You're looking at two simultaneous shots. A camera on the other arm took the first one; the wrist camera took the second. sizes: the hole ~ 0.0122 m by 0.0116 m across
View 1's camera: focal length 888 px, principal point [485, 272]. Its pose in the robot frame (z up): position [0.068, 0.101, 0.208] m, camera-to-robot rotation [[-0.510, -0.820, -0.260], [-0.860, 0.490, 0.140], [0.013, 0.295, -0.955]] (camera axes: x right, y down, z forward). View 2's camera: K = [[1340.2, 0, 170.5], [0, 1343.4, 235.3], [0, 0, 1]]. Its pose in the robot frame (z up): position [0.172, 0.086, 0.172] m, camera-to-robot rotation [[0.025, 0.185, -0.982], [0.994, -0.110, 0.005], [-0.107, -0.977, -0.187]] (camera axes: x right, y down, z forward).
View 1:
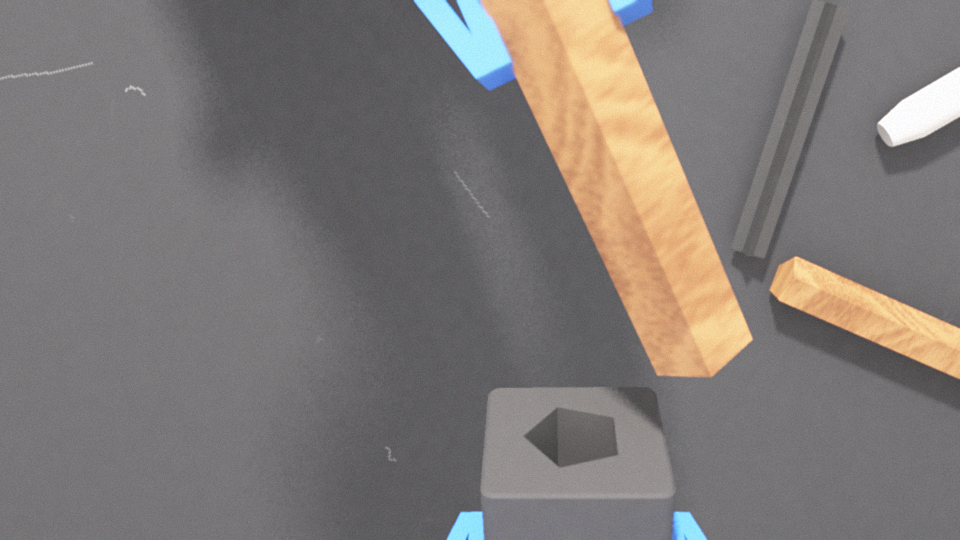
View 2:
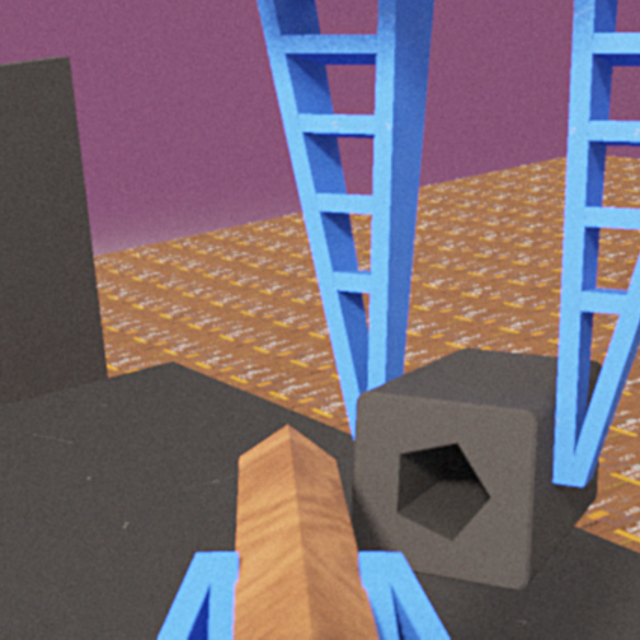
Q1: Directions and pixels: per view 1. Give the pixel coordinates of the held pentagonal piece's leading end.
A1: [702, 351]
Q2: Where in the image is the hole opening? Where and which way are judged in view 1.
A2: [574, 435]
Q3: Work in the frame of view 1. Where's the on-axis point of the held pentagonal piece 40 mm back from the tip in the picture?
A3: [560, 30]
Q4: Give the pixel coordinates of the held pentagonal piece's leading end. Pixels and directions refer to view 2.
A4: [287, 473]
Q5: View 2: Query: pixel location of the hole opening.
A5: [439, 489]
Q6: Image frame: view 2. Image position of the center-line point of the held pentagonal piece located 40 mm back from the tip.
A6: [298, 590]
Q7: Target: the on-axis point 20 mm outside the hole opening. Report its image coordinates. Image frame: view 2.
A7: [388, 527]
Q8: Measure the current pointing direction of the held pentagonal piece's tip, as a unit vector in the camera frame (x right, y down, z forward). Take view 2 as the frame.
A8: [0.06, -0.08, 0.99]
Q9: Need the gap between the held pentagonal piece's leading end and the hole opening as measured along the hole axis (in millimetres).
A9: 14 mm
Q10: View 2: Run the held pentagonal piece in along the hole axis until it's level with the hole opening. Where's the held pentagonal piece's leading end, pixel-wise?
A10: [329, 451]
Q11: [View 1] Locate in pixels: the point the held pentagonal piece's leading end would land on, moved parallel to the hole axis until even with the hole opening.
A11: [694, 449]
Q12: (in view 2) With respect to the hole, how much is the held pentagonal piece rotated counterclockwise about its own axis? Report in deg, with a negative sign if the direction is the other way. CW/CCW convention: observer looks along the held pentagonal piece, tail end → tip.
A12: 19
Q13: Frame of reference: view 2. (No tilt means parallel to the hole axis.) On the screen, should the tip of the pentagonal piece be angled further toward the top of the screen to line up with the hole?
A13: No
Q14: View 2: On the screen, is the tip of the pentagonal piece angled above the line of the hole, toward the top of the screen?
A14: Yes
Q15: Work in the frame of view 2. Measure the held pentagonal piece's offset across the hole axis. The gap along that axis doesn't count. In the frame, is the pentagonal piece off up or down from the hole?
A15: up
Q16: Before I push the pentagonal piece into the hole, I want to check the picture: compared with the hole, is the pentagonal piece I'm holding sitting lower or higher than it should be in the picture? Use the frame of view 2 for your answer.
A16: higher
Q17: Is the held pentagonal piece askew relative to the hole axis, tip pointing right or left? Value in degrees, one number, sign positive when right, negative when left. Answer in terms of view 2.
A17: -23
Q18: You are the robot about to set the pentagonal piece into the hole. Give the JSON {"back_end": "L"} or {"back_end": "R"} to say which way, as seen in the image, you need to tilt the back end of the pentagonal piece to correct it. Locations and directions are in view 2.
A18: {"back_end": "L"}
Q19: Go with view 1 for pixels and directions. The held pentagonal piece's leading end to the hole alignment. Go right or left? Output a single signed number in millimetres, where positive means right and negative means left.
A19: -15
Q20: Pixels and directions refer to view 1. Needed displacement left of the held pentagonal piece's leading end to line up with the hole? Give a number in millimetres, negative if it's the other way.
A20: 15
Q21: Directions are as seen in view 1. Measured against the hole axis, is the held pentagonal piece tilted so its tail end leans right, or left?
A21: left
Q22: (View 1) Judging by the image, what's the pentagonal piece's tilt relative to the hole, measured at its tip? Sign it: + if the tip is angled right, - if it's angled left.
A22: 24°
